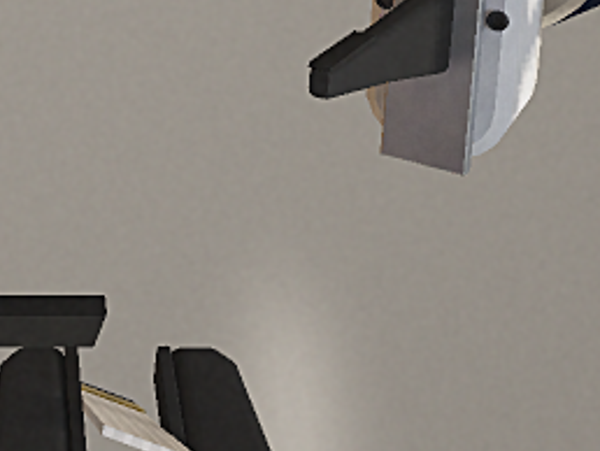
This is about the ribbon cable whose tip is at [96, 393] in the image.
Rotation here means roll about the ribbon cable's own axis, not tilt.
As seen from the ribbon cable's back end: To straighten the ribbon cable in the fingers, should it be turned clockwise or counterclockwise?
Counterclockwise
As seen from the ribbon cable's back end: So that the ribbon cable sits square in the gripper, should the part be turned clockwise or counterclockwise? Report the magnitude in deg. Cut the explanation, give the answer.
Counterclockwise, 19°
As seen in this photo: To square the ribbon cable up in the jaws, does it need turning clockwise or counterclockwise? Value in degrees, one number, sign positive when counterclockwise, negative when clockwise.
+19
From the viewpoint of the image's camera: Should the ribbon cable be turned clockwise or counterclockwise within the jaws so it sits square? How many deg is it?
Counterclockwise, 19°
